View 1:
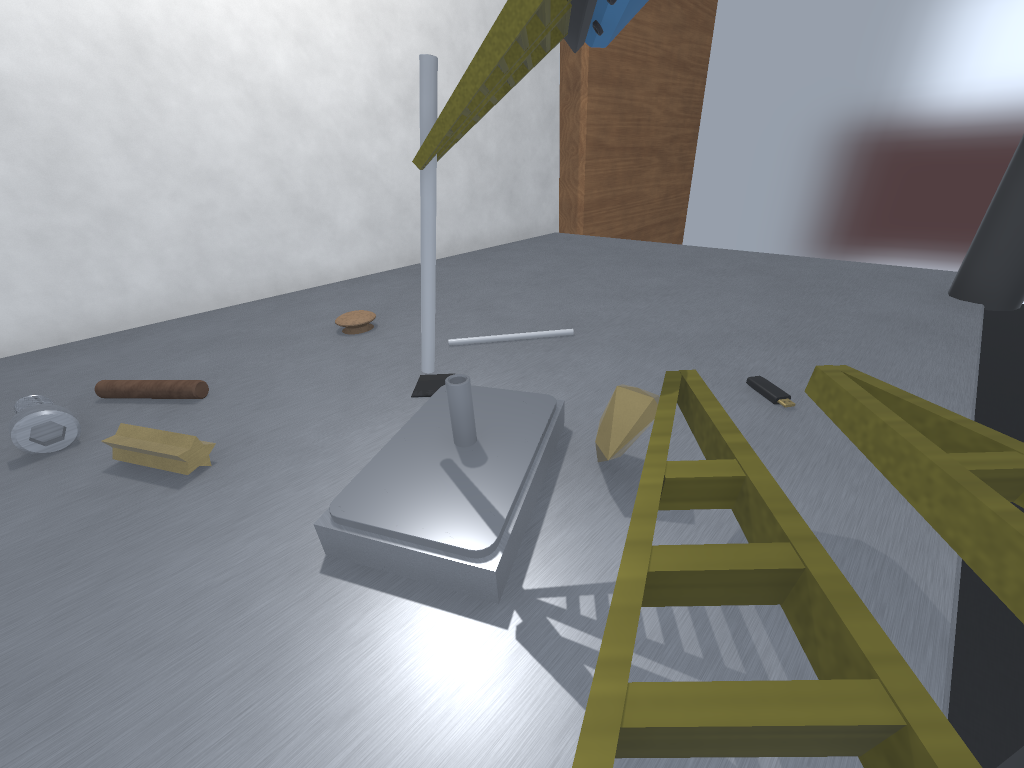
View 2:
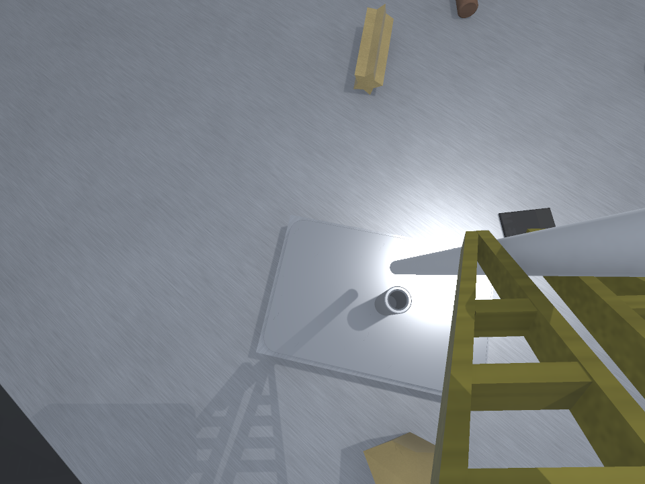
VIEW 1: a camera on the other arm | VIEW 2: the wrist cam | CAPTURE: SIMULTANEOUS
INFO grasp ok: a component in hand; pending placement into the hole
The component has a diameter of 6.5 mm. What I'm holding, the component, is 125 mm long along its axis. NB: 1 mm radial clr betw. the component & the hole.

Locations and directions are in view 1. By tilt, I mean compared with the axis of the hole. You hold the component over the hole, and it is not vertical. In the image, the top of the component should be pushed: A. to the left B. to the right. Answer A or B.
A

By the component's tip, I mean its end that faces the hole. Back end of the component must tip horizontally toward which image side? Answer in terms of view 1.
Left

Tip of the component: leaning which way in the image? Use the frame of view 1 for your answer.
Left

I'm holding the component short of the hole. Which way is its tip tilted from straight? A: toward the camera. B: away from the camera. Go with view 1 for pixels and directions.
B

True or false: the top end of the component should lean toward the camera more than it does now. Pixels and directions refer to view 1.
False

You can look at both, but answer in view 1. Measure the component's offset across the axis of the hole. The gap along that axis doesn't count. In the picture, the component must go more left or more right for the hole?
More right

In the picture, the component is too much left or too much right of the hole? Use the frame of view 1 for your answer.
Too much left

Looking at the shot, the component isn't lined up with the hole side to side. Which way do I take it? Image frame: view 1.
Right

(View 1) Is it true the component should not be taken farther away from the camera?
Yes
